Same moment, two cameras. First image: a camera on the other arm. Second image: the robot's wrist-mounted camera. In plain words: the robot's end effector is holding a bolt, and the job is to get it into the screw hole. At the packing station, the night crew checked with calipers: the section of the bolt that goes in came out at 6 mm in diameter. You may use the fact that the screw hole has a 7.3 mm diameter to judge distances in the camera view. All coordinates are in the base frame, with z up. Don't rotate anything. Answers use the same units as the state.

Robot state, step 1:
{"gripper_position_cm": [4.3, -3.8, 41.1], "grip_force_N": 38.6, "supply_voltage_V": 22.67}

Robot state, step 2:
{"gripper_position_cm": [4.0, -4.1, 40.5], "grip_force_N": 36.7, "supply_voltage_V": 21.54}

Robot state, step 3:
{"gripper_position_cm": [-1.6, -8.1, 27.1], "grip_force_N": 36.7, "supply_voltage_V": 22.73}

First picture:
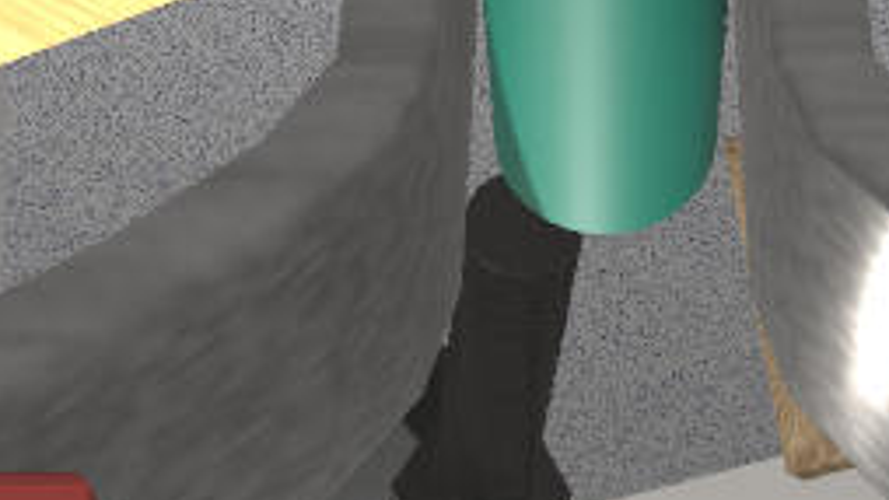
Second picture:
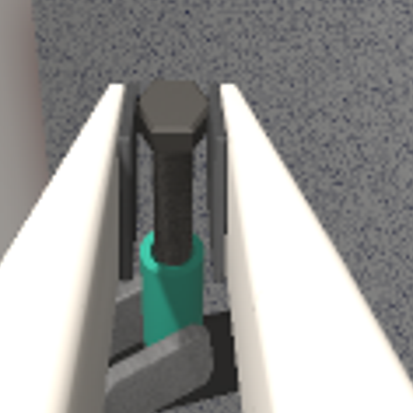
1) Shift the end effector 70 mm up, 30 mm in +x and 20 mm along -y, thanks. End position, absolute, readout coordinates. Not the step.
[1.4, -10.1, 34.1]

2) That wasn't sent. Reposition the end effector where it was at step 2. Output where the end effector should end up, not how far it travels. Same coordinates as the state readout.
[4.0, -4.1, 40.5]

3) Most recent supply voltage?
22.73 V
